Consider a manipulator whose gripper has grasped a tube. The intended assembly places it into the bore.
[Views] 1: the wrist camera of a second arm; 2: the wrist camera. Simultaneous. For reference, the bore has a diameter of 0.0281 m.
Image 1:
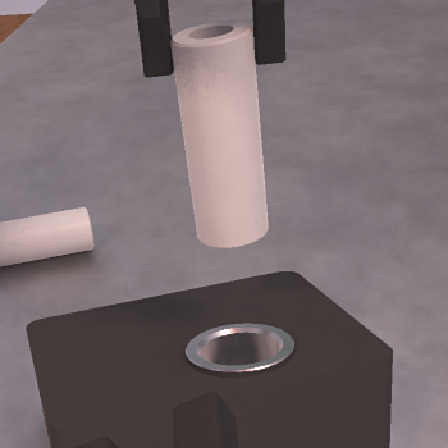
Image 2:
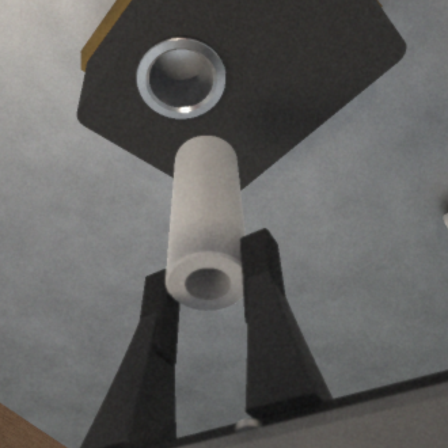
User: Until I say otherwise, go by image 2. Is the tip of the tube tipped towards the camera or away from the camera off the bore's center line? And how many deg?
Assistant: 8.7° away

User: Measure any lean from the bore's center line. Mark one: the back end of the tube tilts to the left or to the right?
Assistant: left

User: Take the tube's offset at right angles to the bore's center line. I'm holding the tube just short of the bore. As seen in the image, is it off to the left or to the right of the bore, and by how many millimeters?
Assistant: To the right, 7.8 mm

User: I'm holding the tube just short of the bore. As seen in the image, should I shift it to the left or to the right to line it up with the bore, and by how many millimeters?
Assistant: To the left, 7.8 mm

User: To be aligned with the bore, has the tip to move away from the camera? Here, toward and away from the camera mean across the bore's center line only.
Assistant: No

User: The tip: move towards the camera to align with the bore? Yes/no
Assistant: Yes
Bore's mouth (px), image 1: [239, 345]
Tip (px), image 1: [232, 230]
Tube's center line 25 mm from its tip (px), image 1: [225, 163]
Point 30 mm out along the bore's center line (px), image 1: [233, 266]
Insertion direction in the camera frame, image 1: [0.12, 0.88, 0.47]
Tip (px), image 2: [206, 163]
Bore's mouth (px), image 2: [181, 81]
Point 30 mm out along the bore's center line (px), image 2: [183, 123]
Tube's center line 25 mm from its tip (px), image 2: [206, 200]
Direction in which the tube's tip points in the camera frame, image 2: [0.00, -0.65, 0.76]
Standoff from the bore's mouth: 37.4 mm
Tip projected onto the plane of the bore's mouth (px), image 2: [201, 109]
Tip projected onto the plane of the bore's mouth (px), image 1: [239, 326]

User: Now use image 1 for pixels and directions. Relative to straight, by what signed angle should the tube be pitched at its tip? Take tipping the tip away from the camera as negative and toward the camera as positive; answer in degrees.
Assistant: +8.9°

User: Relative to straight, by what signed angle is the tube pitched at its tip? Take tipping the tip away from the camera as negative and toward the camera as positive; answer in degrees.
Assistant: -8.9°
